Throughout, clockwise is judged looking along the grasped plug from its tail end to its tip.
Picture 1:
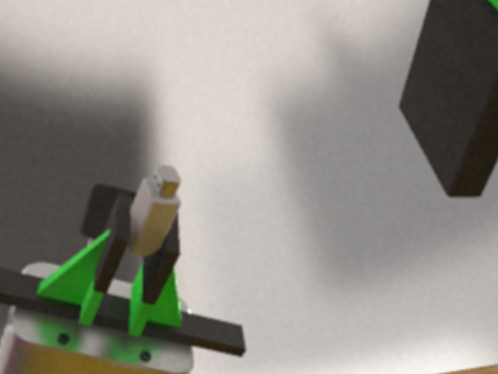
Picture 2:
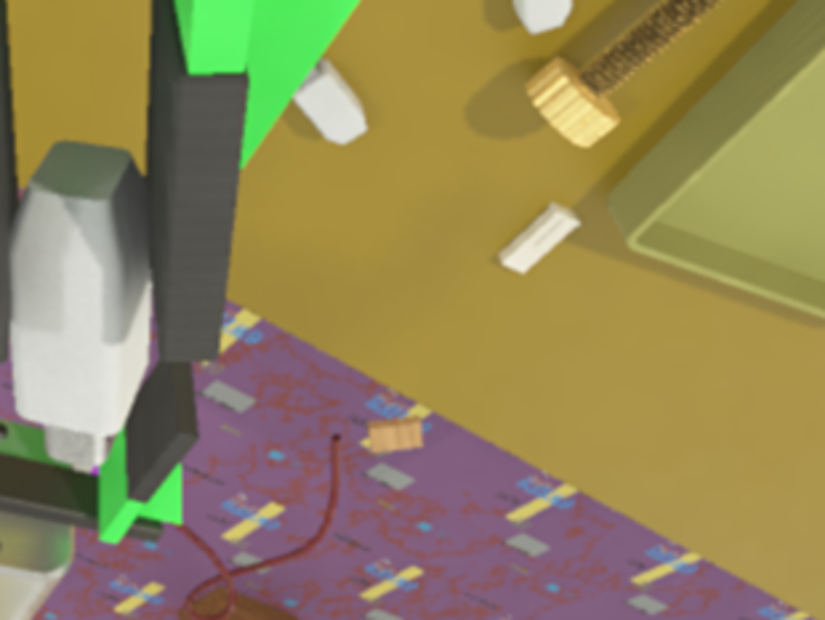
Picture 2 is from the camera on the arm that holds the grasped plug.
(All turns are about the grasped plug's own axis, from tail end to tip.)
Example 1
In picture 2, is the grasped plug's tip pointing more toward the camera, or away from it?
away
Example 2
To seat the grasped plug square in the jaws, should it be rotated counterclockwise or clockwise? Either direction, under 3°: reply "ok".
counterclockwise
